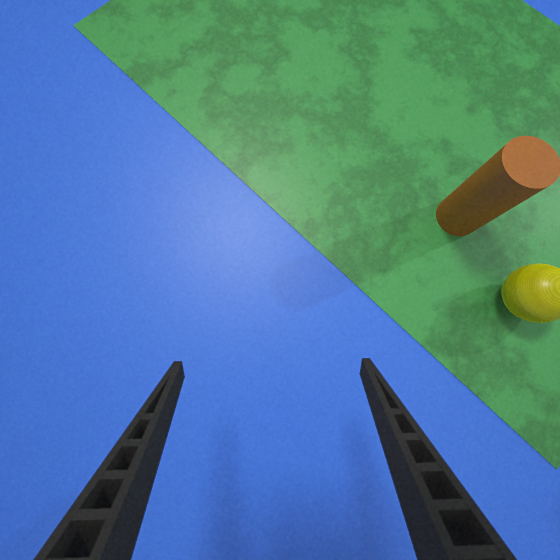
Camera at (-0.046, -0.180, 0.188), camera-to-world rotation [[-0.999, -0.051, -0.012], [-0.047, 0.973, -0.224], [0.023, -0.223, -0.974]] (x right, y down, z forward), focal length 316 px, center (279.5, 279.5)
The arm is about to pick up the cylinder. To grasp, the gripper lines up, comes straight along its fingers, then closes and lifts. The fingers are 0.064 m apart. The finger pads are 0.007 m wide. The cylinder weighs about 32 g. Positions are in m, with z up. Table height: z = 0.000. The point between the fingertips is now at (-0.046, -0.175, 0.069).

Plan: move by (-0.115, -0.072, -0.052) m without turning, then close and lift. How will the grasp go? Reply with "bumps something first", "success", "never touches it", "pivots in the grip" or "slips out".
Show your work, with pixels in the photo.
Open fingertips: (422, 243) and (531, 243)
Their height above the table: 0.017 m
Way in: clear.
Between the pads: nothing. They close 0.011 m to the side of it.
Answer: never touches it
